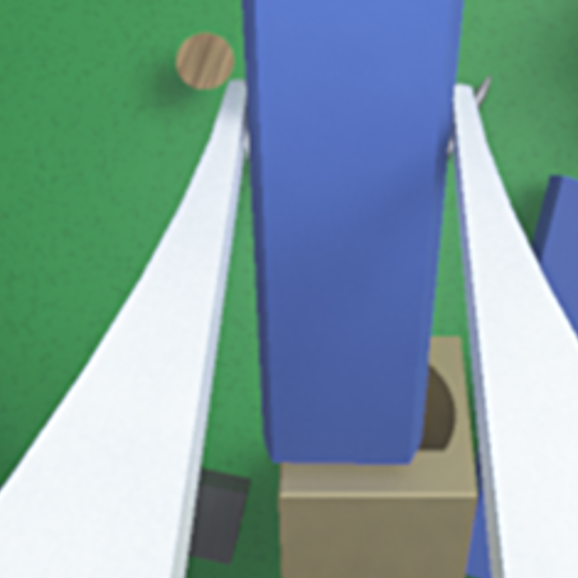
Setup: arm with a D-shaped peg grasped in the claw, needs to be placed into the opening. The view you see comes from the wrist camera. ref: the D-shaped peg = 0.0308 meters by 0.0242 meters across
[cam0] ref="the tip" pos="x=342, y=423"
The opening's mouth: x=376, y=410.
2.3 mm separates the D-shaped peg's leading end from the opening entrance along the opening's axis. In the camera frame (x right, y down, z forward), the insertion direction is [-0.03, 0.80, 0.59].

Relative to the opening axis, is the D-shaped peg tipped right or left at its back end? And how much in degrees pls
0.0°

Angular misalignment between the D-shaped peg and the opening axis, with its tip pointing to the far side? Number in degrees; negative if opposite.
-0.5

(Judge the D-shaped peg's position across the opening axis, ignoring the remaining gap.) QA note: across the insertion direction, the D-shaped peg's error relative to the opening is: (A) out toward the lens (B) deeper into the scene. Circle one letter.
A

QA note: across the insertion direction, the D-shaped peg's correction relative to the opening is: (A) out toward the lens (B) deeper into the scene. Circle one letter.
B

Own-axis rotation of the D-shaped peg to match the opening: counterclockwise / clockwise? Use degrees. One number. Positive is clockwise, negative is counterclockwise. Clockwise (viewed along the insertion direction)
-1.1
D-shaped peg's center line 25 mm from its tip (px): x=344, y=338
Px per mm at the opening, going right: 5.1
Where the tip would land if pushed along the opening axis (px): x=342, y=430
